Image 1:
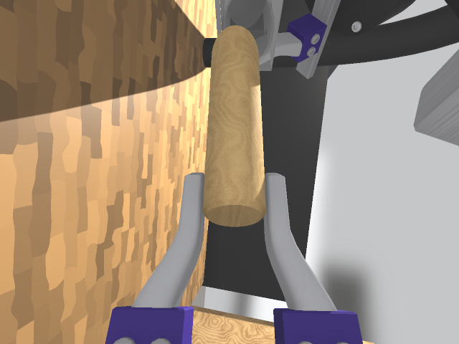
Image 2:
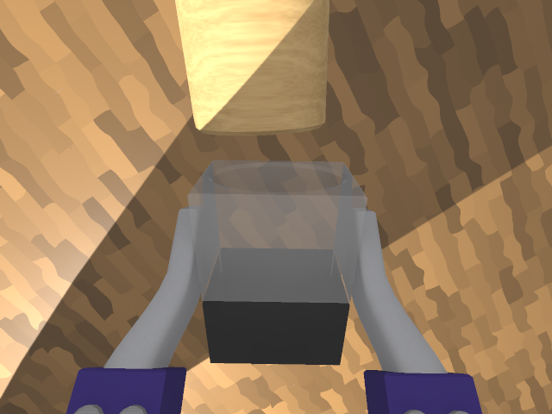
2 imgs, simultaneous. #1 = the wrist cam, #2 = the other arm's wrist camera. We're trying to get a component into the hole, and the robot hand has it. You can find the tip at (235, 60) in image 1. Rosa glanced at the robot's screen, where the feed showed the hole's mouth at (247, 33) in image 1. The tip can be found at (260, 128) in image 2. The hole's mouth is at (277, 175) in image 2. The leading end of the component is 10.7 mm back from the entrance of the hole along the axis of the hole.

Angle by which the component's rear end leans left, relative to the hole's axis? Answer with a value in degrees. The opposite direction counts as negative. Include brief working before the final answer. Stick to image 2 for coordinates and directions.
Tip at (260, 128)
20 mm back along its center line: (254, 37)
If it were straight, that would be at (259, 36)
The difference has a component of 4.4 px left
At about 4.49 px/mm, that's 4.4 / 4.49 = 1.0 mm
Its rear end leans asin(1.0 / 20) = 3° that way, so its tip points right
So: +3

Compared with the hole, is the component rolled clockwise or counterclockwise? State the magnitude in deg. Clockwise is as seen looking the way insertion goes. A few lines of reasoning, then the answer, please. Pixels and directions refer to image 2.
Across its tip, its midline runs from (202, 130) to (319, 126)
Matched to the hole, that would run from (202, 130) to (319, 126)
So it's rolled about 0°
So: 0°

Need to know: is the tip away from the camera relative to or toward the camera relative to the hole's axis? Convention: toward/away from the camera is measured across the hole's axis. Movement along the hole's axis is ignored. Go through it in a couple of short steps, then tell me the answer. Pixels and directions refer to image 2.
Image 2: tip at (260, 128), hole at (277, 175)
Image 1: tip at (235, 60), hole at (247, 33)
Let g be the gap along the axis, d the offset away from image 2's camera, and s the offset to the right in image 2
s ≈ -4.3 mm
In image 2 it looks 11.8 mm out along the axis: 0.94 g + 0.34 d + 0.01 s = 11.8
In image 1 it looks -5.4 mm across the axis (right is positive): -1.0 d + 0.04 s = -5.4
Solving: g = 10.7 mm, d = 5.2 mm
So: Away

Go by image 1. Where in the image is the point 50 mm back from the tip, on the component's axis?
(234, 171)

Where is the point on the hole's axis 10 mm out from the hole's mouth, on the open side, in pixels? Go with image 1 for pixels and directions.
(247, 49)

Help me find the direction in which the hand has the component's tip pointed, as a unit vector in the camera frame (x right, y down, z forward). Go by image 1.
[0.01, -0.92, 0.39]

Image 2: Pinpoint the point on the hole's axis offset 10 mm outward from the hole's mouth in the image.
(278, 135)

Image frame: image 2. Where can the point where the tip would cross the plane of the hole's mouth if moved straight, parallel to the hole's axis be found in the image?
(261, 168)

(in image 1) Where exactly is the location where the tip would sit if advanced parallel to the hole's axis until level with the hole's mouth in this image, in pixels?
(235, 43)

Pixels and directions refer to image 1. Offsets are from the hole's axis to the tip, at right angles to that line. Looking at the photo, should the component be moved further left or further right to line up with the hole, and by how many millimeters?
Further right, 5.2 mm
